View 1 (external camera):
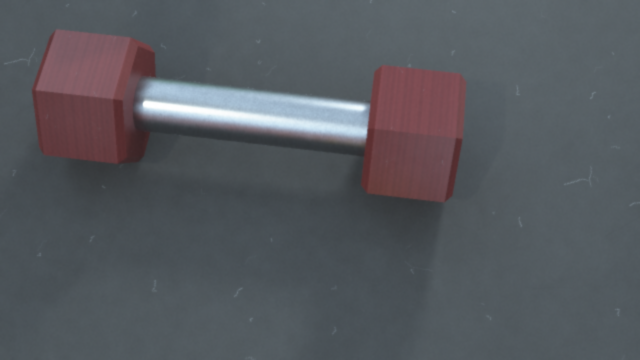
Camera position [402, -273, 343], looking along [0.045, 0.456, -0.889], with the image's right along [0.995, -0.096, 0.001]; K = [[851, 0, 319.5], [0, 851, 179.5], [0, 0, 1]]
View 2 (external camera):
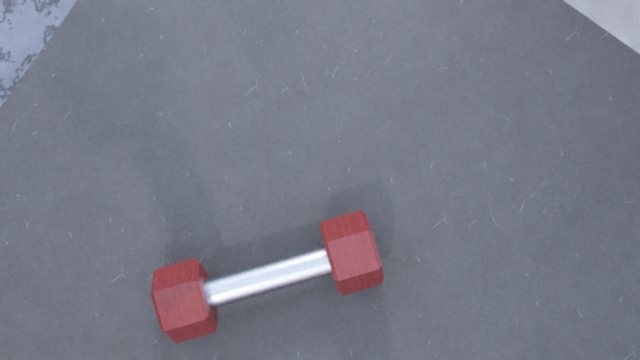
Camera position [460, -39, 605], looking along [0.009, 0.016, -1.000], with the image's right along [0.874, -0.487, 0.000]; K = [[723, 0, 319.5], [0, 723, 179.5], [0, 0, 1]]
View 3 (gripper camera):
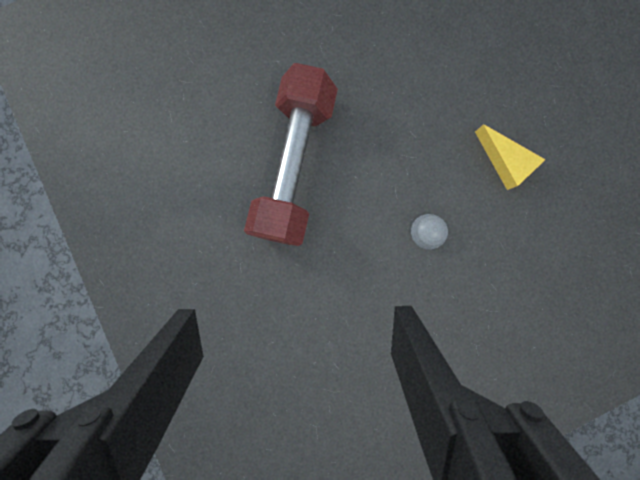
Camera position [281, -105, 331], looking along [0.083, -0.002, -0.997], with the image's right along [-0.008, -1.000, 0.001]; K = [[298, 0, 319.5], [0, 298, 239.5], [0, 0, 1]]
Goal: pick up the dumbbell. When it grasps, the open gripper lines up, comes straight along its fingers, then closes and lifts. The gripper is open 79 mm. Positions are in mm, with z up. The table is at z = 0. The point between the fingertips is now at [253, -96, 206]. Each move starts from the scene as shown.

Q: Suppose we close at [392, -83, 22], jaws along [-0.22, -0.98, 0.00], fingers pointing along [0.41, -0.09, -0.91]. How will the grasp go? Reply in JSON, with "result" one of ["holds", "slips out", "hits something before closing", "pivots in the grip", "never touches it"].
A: {"result": "holds"}

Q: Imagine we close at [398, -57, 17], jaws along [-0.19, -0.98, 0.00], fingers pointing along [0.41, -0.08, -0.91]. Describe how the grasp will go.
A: It's held firmly, and lifts cleanly.

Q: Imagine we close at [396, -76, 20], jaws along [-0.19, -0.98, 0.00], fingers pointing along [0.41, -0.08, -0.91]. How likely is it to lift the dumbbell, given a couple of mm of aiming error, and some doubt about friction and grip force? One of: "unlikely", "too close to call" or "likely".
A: likely

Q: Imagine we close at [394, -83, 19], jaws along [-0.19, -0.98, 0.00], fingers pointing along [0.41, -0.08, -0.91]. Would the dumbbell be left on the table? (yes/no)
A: no

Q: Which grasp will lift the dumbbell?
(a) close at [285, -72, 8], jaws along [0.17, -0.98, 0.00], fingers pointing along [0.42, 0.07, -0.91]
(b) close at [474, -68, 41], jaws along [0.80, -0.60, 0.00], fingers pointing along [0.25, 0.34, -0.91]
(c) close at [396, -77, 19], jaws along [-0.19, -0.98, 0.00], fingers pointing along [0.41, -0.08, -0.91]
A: (c)

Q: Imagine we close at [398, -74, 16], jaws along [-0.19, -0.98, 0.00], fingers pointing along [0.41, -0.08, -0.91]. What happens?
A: It's held firmly, and lifts cleanly.
